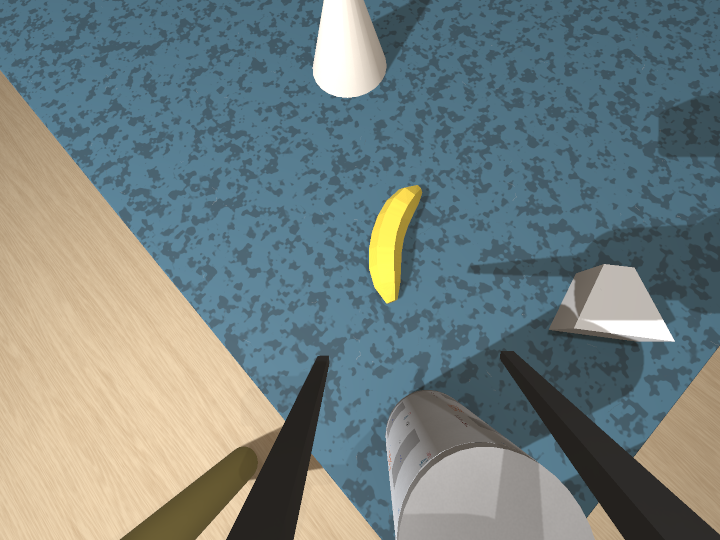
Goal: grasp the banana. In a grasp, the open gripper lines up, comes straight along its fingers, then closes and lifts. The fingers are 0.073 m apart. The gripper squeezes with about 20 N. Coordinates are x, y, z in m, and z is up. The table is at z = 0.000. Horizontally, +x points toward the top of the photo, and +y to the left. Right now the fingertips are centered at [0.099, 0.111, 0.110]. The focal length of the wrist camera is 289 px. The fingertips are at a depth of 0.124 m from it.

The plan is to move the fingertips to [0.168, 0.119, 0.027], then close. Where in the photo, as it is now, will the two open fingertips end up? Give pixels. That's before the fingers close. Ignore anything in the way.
[337, 258] and [433, 254]

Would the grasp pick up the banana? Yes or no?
No

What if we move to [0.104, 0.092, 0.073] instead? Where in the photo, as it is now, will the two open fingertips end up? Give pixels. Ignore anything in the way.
[372, 345] and [505, 341]

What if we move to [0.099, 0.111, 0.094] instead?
[334, 356] and [486, 352]
